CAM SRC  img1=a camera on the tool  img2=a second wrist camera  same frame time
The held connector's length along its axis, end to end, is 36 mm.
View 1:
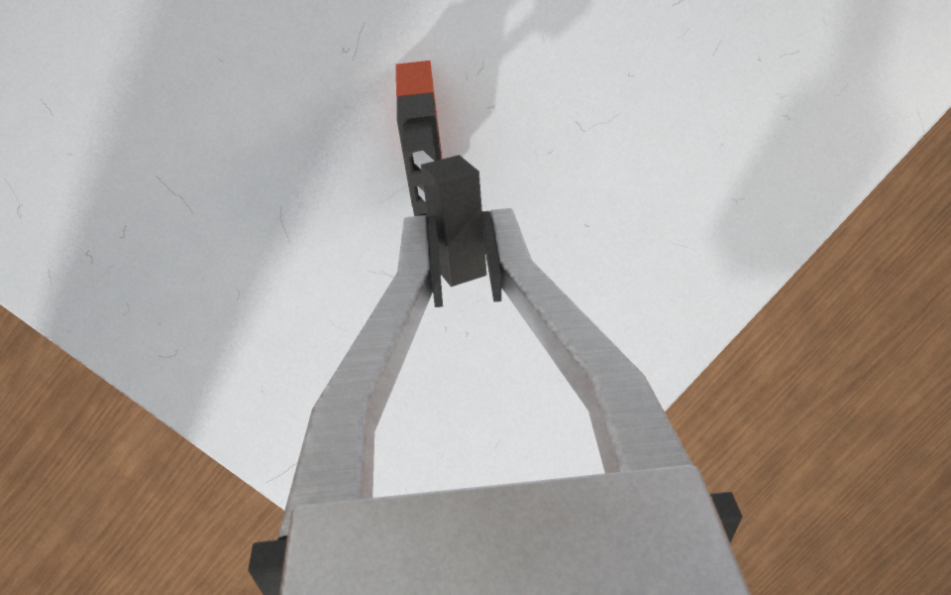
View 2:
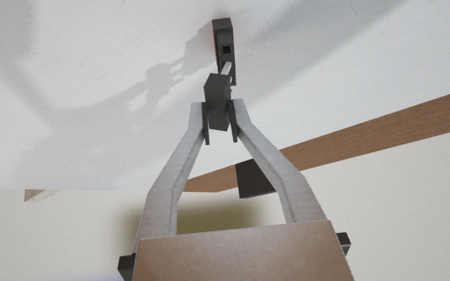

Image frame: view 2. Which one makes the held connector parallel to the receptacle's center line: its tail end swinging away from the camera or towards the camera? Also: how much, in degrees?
Towards, 4 degrees
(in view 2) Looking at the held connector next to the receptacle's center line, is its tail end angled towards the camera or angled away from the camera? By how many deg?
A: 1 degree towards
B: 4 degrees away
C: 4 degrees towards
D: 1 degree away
B
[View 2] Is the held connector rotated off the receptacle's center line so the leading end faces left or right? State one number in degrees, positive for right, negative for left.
+21
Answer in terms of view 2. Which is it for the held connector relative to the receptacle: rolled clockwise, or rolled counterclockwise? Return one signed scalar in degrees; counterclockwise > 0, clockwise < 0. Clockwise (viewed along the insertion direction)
-2
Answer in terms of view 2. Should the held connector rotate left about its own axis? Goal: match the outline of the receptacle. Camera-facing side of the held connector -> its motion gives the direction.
Yes
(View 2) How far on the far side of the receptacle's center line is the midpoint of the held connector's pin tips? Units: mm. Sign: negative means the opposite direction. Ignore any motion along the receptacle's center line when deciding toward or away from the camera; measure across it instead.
+6
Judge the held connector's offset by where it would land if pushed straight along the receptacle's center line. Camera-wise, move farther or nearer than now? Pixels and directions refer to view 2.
Nearer
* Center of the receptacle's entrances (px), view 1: (424, 193)
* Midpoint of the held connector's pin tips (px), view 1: (422, 188)
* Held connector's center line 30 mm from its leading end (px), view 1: (456, 223)
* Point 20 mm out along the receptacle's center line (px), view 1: (426, 224)
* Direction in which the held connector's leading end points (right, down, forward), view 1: [-0.43, -0.50, 0.75]
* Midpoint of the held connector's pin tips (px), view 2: (229, 78)
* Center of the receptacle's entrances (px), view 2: (227, 65)
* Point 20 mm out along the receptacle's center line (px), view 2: (230, 79)
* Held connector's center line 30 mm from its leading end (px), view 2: (218, 104)
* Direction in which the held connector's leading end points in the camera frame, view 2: [0.25, -0.73, 0.63]
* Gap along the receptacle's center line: 7 mm
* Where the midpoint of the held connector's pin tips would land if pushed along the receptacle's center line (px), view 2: (228, 73)
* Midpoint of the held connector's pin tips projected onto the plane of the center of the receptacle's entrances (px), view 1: (422, 178)
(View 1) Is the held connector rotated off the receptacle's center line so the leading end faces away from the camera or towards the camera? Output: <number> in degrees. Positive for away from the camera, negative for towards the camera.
+8
